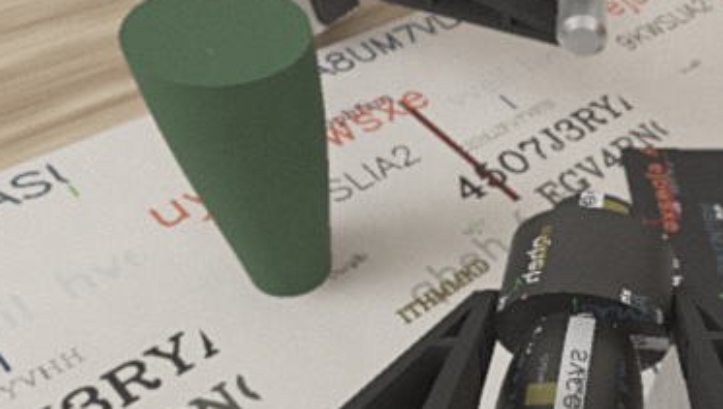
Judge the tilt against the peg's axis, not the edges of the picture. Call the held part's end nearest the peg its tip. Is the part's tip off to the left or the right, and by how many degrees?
The right, 7°

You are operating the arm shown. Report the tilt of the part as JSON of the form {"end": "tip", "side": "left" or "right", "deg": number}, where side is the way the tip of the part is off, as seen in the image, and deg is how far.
{"end": "tip", "side": "right", "deg": 7}

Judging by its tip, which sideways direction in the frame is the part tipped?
Right

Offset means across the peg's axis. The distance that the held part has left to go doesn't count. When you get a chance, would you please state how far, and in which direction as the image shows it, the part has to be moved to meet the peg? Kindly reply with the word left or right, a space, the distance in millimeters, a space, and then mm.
left 2.9 mm

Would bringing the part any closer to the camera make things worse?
No

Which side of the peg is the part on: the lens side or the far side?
the far side
